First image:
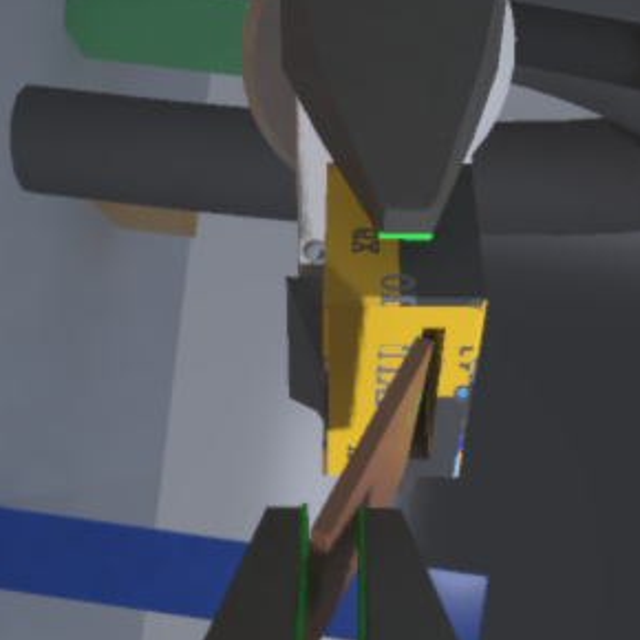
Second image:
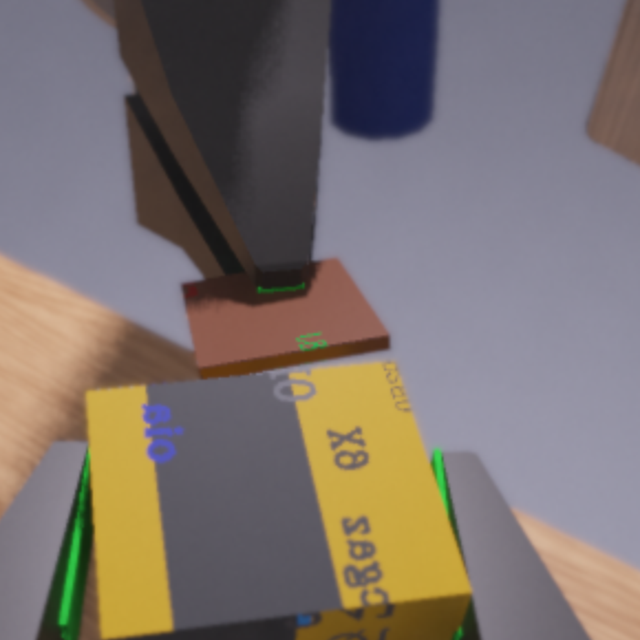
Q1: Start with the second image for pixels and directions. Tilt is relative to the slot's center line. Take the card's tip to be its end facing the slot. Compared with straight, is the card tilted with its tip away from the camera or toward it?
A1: It's tilted with its tip toward the camera.
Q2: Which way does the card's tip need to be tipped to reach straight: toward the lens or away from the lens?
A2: Away from the lens, by 21°.
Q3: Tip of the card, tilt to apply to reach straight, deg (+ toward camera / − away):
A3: -21°
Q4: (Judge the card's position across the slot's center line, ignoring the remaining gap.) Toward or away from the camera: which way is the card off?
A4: Away from the camera
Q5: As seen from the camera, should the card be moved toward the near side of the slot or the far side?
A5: near
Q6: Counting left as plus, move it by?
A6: 7.2 mm
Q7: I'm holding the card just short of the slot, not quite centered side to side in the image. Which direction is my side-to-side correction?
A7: Leftward.
